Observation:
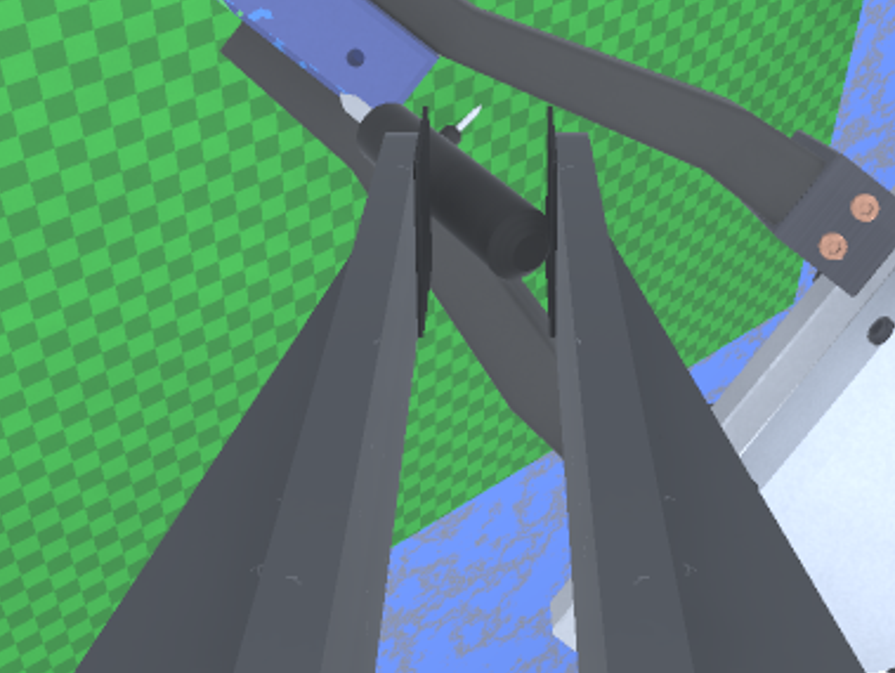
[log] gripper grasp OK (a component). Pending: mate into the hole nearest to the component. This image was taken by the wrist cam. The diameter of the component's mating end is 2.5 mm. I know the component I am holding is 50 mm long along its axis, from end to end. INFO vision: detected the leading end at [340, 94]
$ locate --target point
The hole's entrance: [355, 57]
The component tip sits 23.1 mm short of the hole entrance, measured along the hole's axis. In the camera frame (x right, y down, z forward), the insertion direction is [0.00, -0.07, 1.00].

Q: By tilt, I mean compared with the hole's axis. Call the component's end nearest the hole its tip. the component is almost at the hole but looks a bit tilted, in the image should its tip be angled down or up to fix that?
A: its tip should be angled down.
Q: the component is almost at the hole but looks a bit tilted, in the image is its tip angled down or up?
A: its tip is angled up.
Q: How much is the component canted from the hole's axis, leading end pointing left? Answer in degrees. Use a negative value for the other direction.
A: +30
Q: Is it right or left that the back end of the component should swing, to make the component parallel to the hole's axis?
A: Left
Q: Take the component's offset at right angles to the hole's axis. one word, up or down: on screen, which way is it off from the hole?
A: down
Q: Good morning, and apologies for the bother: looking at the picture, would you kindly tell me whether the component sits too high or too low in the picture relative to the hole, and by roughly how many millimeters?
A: Too low, by 3.4 mm
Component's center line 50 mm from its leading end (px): [528, 251]
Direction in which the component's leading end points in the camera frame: [-0.50, -0.30, 0.81]
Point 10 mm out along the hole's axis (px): [347, 62]
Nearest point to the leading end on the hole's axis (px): [335, 70]
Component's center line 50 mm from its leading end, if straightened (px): [273, 146]
